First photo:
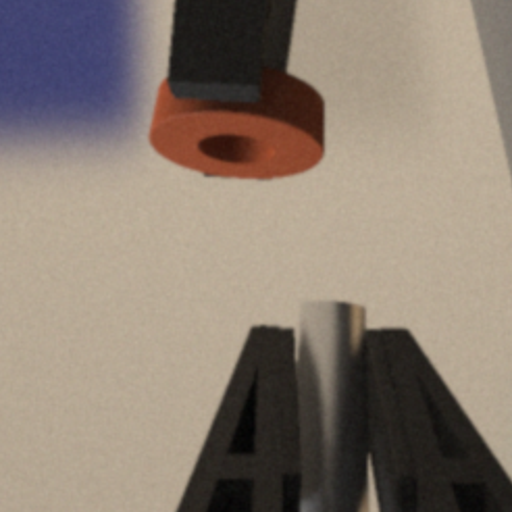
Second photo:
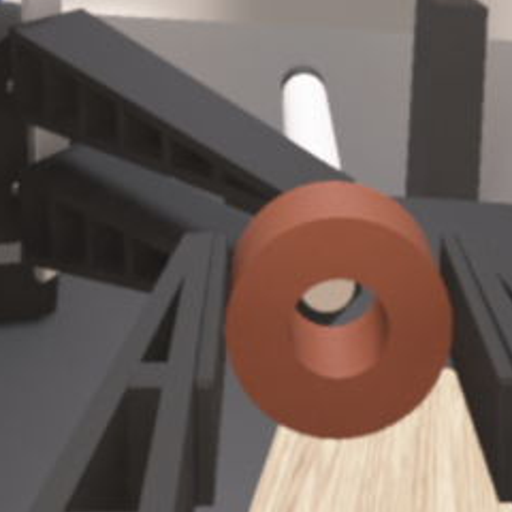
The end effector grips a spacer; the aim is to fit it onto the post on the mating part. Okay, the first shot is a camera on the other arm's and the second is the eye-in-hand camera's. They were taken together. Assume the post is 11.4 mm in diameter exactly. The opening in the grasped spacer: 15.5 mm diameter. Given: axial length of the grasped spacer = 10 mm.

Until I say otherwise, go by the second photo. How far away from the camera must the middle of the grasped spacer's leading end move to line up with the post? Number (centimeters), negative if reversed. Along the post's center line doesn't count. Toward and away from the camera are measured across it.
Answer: 1.96

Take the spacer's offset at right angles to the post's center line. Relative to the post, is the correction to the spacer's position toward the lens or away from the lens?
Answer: Away from the lens
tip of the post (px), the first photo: (332, 306)
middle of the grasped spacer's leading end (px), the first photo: (236, 149)
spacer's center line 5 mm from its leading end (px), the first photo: (238, 125)
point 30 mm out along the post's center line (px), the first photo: (334, 135)
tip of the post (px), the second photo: (326, 285)
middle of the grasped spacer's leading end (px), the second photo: (332, 282)
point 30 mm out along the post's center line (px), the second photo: (343, 420)
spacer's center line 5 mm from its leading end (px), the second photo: (335, 304)
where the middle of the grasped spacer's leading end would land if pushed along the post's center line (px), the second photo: (320, 193)
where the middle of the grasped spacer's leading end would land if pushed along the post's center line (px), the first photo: (219, 297)

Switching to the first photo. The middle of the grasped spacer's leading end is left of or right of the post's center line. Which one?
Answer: left

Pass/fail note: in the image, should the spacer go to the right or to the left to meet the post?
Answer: To the right
